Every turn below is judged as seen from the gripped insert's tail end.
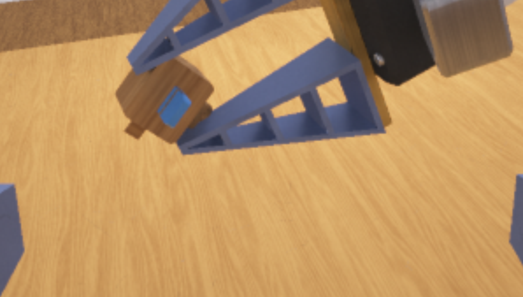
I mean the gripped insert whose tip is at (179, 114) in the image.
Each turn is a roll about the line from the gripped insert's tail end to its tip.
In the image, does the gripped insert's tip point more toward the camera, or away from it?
Toward
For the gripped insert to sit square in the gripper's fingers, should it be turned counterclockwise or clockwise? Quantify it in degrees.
Counterclockwise, 26°
